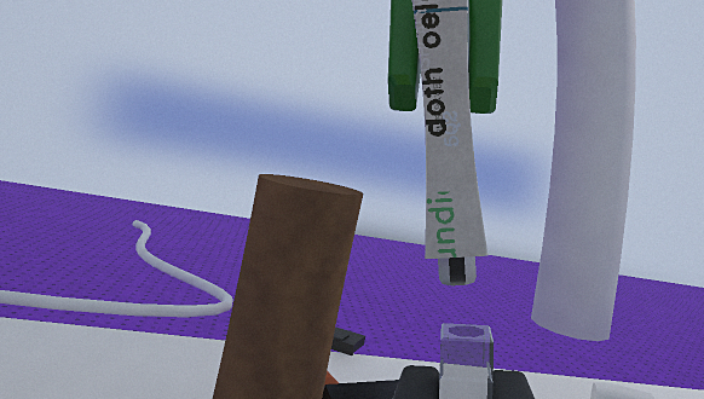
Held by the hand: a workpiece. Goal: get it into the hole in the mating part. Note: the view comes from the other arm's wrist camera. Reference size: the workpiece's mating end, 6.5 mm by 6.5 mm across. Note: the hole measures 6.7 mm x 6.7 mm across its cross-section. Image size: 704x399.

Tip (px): x=457, y=281
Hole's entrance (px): x=466, y=331
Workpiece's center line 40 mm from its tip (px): x=443, y=56
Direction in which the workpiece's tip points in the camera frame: [0.06, 0.99, -0.08]
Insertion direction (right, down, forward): [-0.04, 1.00, -0.08]
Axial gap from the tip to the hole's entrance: 11.0 mm
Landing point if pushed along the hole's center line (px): x=456, y=346
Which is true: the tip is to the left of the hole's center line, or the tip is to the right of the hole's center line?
Left
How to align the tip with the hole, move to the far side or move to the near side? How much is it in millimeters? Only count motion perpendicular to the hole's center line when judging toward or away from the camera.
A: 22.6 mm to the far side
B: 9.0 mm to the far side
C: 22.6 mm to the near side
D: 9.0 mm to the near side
B
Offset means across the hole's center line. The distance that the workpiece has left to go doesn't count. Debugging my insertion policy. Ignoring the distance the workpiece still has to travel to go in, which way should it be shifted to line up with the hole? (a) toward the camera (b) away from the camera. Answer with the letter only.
b
